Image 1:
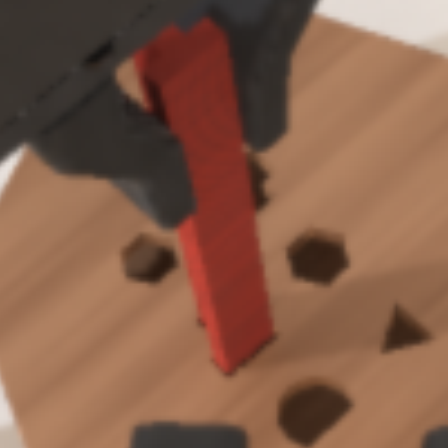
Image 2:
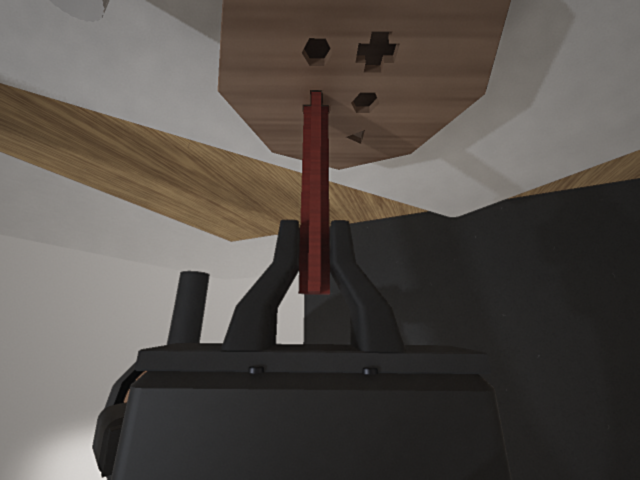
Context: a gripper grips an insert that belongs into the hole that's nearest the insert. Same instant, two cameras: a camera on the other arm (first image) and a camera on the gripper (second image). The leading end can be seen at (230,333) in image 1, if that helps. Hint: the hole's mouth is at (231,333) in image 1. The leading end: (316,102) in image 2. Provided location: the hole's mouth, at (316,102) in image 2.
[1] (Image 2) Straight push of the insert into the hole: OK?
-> Yes. It's lined up and straight, so guide it straight in.
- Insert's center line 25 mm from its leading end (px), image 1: (215,268)
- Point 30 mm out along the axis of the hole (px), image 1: (213,253)
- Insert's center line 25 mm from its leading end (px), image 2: (315,146)
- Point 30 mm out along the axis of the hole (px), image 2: (316,155)
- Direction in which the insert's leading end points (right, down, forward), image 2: [0.01, -0.95, 0.31]
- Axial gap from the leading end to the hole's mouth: 0 mm
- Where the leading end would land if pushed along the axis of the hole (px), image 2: (316,102)
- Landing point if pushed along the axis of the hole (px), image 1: (230,334)
